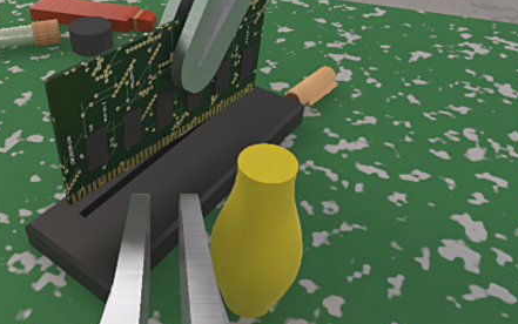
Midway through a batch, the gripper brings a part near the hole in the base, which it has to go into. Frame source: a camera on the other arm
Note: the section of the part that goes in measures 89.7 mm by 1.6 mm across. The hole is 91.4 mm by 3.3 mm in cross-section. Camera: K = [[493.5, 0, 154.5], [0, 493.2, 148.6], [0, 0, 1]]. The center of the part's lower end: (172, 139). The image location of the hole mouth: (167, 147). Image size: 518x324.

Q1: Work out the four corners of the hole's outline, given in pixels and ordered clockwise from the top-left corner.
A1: (79, 212), (229, 94), (235, 97), (86, 216)
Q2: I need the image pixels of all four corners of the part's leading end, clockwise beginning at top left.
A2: (73, 199), (247, 90), (250, 92), (76, 202)
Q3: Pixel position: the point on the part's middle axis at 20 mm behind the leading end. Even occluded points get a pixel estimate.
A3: (173, 93)
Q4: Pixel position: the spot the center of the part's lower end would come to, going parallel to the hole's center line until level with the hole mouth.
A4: (172, 168)
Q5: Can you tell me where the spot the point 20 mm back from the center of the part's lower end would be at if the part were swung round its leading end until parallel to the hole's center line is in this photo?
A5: (171, 92)
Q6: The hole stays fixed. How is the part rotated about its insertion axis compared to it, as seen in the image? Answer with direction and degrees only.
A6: clockwise 6 degrees
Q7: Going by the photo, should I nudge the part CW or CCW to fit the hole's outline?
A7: Nudge it 6° CCW.
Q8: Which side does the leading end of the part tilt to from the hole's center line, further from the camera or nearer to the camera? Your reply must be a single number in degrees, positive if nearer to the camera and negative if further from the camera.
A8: -1
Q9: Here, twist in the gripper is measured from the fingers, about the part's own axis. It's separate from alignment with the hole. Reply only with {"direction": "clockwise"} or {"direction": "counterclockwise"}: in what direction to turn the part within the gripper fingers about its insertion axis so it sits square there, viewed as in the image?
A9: {"direction": "counterclockwise"}
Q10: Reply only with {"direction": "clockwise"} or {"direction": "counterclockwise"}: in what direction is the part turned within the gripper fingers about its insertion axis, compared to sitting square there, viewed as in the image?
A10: {"direction": "clockwise"}
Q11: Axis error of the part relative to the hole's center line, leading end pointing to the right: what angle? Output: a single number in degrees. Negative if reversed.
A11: -1
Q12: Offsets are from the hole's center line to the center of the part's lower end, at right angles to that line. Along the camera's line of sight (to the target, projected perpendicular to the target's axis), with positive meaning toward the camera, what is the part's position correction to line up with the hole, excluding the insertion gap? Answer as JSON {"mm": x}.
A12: {"mm": -12.0}
